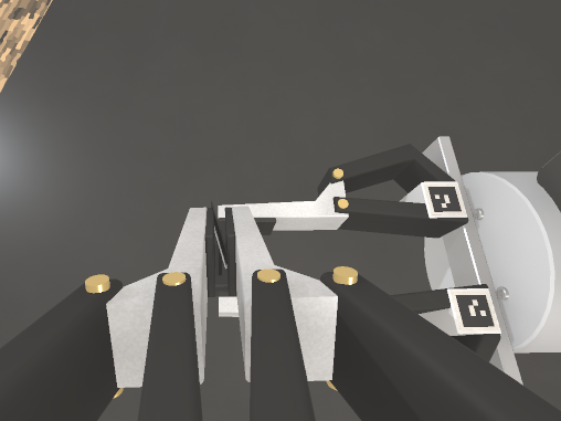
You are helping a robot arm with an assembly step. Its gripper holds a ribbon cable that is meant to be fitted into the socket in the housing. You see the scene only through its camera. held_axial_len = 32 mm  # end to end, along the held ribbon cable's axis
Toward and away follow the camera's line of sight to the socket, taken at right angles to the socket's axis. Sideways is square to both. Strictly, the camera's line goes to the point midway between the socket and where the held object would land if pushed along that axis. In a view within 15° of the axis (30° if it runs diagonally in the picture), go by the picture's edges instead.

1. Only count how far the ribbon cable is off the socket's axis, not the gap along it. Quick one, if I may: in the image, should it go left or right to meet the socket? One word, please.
left

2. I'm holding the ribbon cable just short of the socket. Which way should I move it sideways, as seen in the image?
Left.

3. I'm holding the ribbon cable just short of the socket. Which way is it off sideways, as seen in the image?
Right.

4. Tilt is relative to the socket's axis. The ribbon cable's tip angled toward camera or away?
away

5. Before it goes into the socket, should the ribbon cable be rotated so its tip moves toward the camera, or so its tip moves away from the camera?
It should be rotated so its tip moves toward the camera.

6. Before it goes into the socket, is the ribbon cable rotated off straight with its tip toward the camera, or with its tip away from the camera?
It's rotated with its tip away from the camera.

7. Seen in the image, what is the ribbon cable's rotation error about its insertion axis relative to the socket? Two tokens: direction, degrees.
anticlockwise 15.4

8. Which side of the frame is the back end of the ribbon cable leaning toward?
Right

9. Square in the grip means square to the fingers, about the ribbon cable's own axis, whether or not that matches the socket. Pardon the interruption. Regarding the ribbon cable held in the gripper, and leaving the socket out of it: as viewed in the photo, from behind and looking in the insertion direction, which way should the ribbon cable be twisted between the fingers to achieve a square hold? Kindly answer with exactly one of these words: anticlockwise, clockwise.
clockwise

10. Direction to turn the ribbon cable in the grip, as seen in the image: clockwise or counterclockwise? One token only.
clockwise
